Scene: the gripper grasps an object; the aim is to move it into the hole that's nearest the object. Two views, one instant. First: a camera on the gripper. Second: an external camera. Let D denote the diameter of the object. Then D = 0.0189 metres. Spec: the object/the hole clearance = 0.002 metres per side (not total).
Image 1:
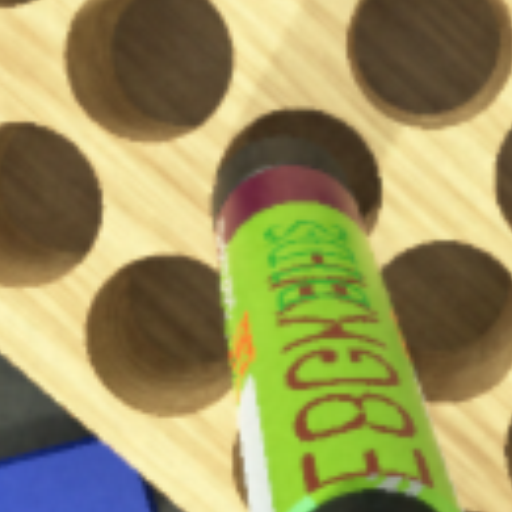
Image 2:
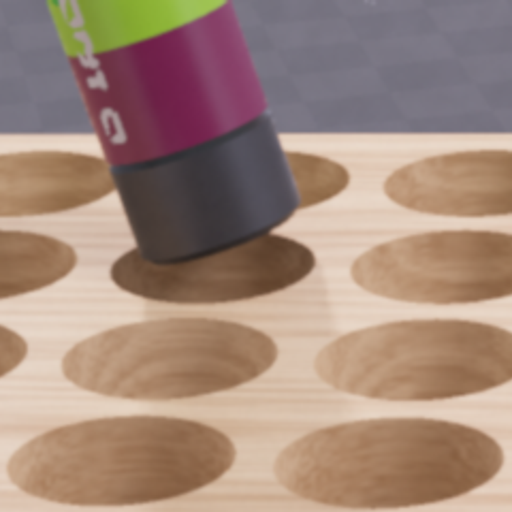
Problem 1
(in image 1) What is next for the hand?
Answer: Tilt the object's rear end 9 degrees left and 15 degrees up in the image, pivoting on its leading end. Move the object 2.2 mm right. Then guide it straight in.
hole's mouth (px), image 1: [298, 191]
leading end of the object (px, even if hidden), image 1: [280, 200]
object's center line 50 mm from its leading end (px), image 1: [321, 370]
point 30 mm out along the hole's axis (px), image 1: [283, 217]
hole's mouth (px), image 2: [212, 266]
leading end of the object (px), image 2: [223, 236]
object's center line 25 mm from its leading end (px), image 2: [146, 21]
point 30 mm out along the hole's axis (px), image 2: [193, 2]
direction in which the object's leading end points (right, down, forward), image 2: [0.32, 0.89, 0.32]
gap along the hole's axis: 2.7 mm
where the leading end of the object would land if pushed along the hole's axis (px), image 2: [225, 259]
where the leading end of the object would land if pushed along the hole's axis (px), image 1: [282, 198]
